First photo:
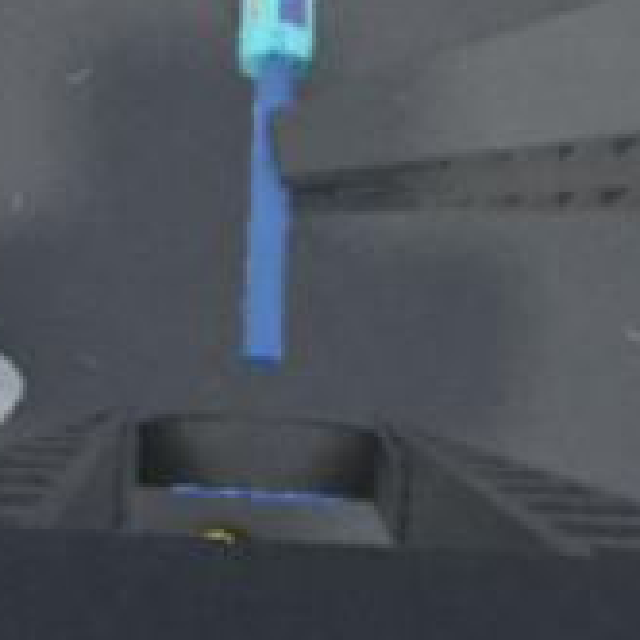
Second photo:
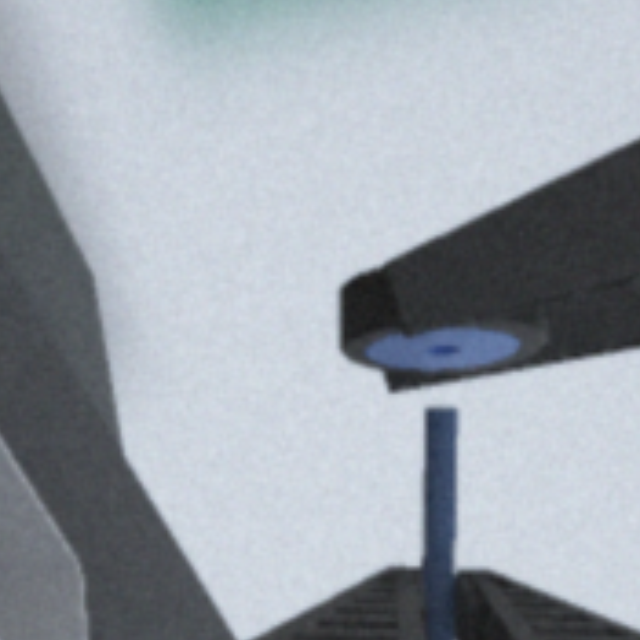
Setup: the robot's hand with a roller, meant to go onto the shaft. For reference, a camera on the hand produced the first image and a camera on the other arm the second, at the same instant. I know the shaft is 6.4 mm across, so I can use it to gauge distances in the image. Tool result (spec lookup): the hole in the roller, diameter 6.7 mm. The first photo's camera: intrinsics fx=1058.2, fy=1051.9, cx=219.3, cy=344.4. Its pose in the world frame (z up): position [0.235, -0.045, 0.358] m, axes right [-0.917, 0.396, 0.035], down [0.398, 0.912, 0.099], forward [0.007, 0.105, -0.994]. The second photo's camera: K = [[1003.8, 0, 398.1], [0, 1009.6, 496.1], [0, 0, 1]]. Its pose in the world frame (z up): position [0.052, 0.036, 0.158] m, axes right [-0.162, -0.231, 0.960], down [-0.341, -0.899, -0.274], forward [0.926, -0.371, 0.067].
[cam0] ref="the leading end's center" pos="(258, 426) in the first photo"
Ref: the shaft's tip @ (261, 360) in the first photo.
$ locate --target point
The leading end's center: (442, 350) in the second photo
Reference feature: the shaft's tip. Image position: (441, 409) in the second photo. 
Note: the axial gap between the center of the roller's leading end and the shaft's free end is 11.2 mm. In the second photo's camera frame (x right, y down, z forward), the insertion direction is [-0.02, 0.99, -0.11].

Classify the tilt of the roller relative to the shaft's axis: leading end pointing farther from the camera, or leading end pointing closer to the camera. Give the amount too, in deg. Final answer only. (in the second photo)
Closer, 0.2°

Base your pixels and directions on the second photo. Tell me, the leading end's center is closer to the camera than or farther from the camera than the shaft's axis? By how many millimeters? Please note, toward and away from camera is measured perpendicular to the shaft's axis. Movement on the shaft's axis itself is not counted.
0.0 mm

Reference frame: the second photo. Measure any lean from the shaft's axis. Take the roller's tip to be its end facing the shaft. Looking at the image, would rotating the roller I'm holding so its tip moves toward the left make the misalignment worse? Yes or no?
No
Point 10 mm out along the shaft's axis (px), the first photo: (258, 419)
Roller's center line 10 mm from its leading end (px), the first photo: (254, 486)
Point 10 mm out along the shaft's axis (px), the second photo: (442, 356)
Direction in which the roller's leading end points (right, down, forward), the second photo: [0.03, 0.99, -0.11]
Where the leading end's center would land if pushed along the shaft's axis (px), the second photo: (441, 409)
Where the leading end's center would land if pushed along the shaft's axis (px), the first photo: (261, 360)
